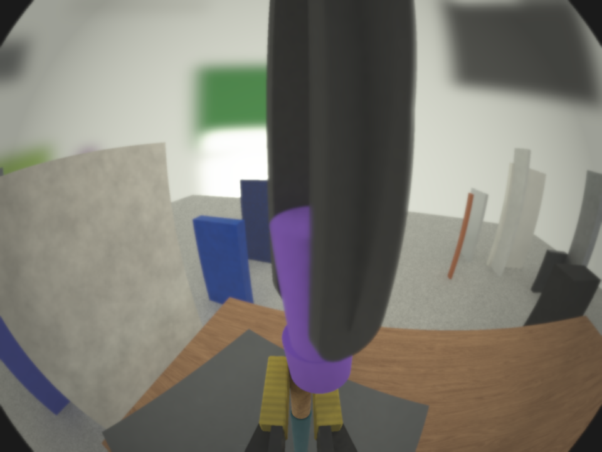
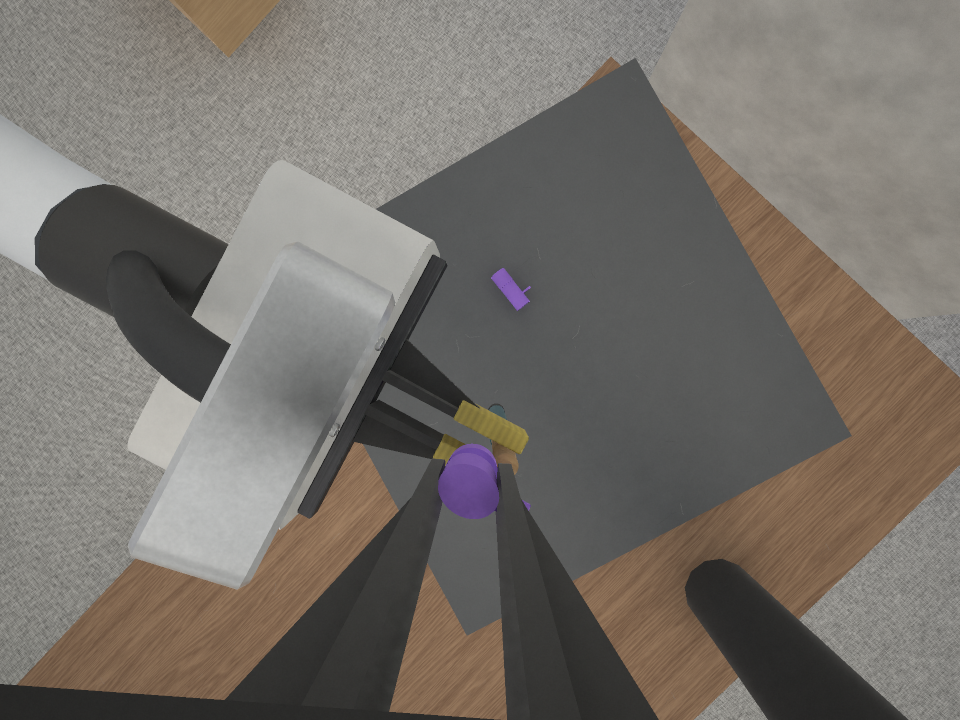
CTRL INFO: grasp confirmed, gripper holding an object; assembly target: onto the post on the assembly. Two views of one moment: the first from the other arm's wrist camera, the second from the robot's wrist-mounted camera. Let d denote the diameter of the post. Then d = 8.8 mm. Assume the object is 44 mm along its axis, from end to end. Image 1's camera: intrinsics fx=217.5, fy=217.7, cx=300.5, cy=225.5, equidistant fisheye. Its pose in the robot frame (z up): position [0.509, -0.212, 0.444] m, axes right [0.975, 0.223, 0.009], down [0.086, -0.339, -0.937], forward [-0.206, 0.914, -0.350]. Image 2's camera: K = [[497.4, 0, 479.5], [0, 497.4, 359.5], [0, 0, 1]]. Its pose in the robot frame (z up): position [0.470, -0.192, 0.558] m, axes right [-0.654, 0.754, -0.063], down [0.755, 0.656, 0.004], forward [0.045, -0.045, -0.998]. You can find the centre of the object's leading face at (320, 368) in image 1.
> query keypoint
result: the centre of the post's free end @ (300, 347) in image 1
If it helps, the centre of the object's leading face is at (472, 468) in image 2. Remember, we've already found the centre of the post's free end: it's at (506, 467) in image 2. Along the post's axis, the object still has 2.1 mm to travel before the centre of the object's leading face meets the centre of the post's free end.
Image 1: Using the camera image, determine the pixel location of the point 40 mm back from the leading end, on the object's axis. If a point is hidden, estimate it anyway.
(310, 239)
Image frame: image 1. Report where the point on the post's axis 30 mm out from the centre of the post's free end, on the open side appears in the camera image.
(300, 266)
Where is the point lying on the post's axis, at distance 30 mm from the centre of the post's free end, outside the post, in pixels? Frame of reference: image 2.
(510, 492)
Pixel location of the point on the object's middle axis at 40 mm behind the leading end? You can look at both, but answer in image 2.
(468, 488)
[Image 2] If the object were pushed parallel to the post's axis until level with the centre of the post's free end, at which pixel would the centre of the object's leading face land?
(472, 467)
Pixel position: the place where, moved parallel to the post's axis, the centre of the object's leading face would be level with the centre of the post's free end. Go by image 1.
(320, 372)
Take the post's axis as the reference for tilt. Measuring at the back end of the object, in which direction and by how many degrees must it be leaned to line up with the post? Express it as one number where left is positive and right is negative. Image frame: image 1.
-5°
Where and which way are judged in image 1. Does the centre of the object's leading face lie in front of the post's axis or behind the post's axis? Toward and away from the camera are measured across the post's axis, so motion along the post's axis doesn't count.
in front
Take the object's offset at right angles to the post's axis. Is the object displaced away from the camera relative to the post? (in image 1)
No
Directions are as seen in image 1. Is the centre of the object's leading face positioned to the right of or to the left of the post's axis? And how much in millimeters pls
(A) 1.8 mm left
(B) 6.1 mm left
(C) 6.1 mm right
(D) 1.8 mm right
C
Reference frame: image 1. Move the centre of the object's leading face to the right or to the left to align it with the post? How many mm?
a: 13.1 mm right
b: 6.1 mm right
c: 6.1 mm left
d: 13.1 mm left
c
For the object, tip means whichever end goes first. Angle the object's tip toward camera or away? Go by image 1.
toward
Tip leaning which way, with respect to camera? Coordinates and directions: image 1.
Away from the camera.
